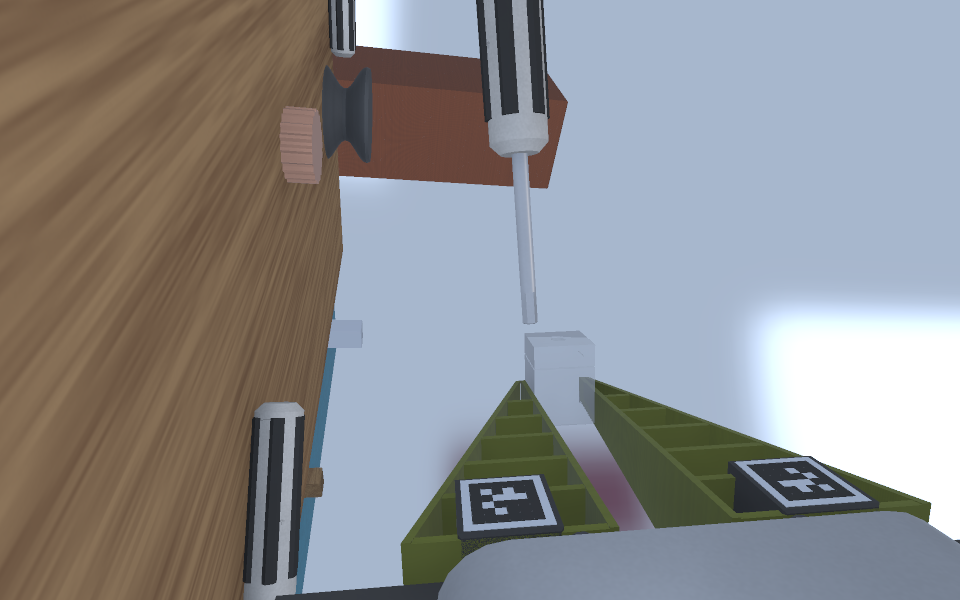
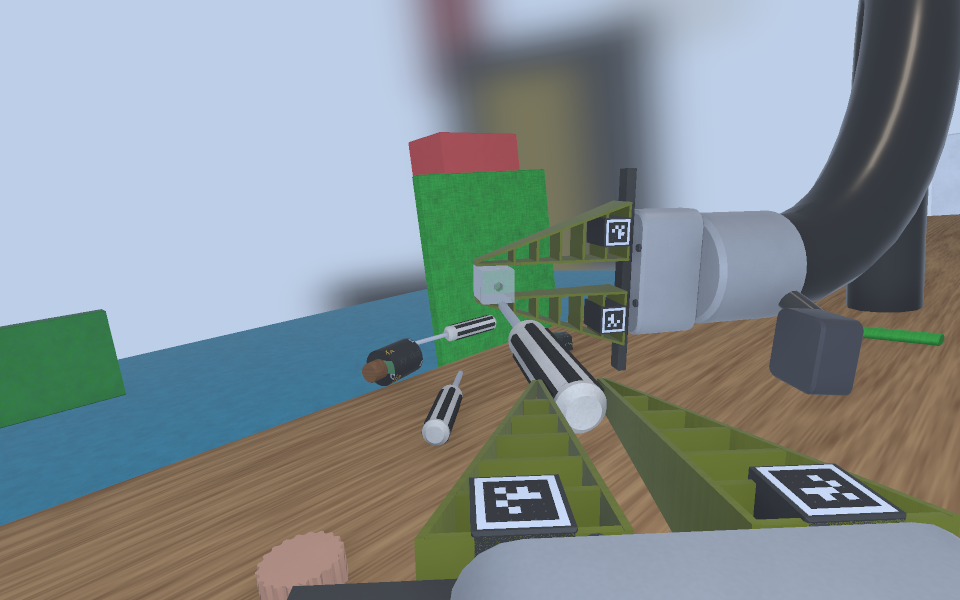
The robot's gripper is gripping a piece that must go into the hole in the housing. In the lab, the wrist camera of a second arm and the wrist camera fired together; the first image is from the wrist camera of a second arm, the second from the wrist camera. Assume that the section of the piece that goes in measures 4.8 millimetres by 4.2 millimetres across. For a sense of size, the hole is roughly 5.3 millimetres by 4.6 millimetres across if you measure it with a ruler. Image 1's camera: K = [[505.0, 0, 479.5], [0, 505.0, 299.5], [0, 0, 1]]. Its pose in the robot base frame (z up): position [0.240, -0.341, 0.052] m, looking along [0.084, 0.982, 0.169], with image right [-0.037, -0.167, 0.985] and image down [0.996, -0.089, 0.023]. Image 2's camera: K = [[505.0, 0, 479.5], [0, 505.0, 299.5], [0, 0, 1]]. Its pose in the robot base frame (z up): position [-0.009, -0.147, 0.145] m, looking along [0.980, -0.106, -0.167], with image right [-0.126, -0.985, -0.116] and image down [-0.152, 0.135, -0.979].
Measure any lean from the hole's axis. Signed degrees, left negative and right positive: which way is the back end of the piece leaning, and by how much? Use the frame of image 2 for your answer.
-3°
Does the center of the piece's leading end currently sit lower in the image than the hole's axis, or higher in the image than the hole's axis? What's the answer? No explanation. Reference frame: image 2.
lower
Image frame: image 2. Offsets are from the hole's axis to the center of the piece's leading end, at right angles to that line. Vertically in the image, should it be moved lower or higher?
Higher
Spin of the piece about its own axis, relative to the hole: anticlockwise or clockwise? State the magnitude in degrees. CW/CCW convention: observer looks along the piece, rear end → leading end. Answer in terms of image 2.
Can't tell exactly from this view: somewhere between 20 degrees clockwise and 8 degrees anticlockwise. I'd look again from closer, or from another side.
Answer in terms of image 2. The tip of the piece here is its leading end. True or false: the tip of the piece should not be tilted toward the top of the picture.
True
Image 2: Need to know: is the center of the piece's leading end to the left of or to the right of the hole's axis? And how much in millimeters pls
1 mm right
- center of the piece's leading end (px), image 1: [530, 323]
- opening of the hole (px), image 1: [558, 338]
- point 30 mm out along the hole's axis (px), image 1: [557, 244]
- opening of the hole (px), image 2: [498, 287]
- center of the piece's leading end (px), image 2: [502, 305]
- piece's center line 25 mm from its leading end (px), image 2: [512, 318]
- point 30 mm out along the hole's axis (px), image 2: [513, 298]
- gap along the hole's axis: 6 mm
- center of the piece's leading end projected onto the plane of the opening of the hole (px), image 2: [499, 302]
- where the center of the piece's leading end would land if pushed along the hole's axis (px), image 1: [530, 340]
